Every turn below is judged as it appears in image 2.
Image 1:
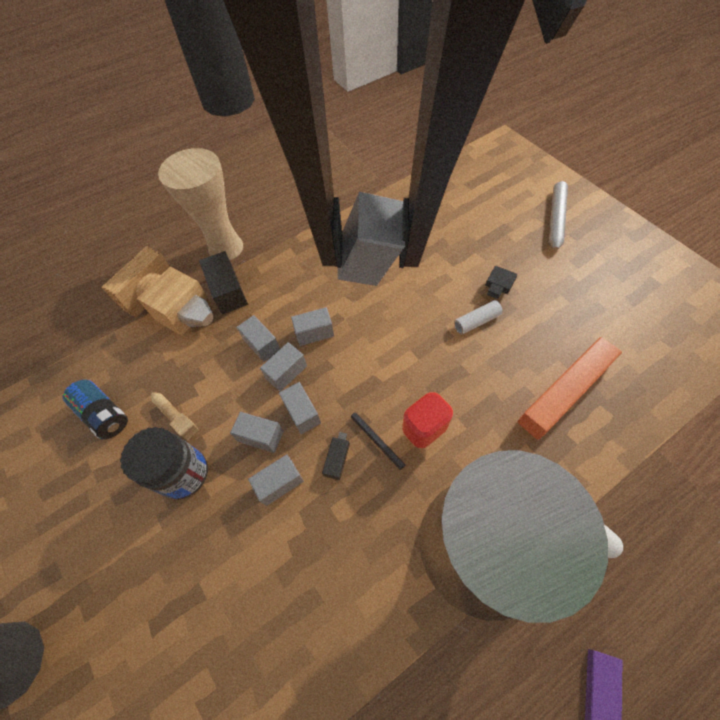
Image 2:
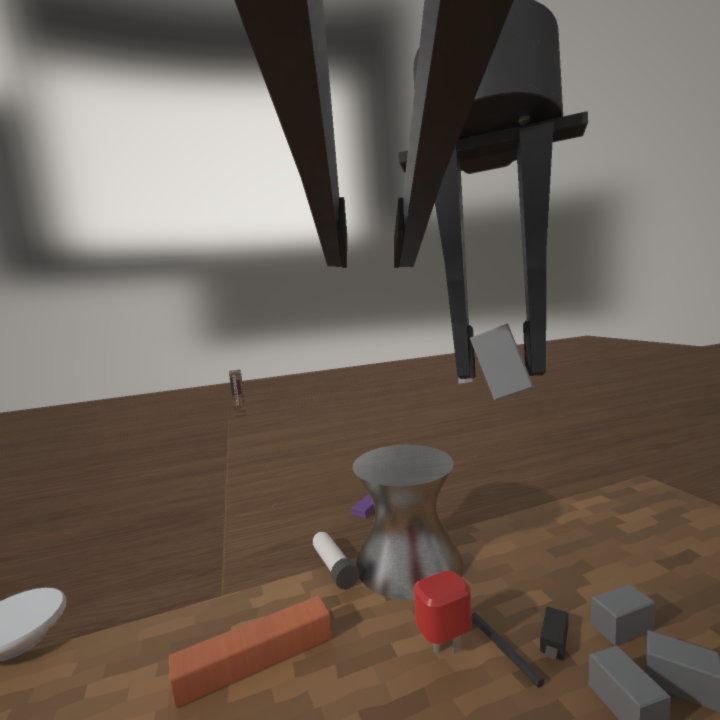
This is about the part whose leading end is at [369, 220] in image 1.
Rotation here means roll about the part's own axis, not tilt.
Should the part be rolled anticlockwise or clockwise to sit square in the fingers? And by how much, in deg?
clockwise, 17.6°
